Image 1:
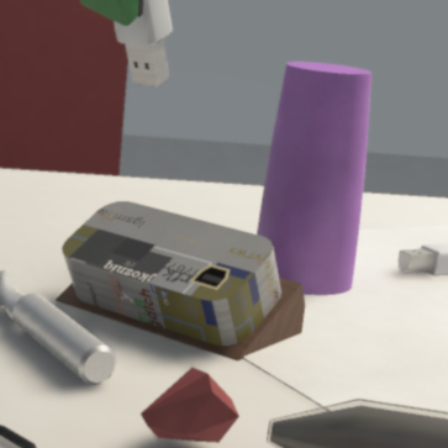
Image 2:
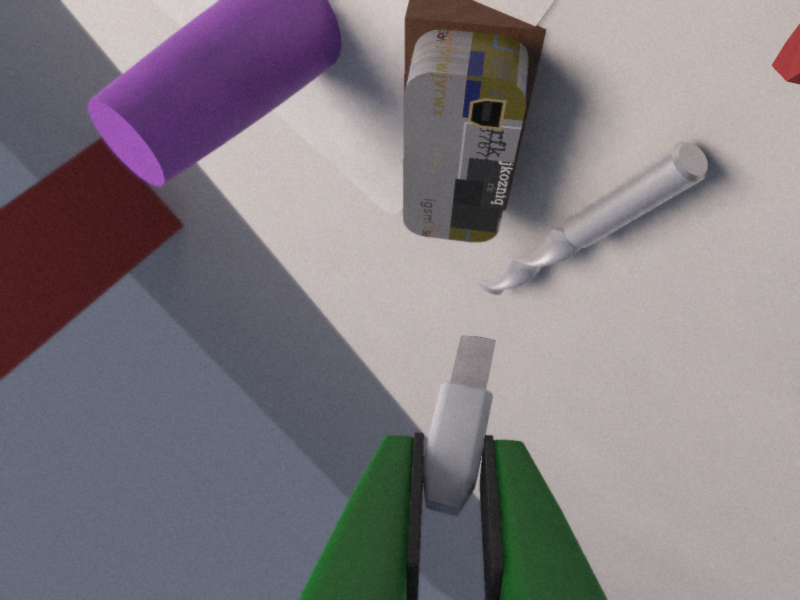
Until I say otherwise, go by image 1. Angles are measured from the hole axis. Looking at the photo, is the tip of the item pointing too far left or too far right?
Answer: It's pointing too far left.
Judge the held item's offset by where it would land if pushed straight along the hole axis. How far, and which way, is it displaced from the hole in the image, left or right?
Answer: 3.4 mm left
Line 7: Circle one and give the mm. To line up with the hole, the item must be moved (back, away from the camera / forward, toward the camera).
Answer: Back, away from the camera, 1.6 mm
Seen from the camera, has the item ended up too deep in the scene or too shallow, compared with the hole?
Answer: Too shallow
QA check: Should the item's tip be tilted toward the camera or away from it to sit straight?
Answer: The tip should be tilted 5° away from the camera.
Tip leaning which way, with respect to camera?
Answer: Toward the camera.
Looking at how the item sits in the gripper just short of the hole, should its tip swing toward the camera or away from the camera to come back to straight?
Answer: Its tip should swing 5° away from the camera.
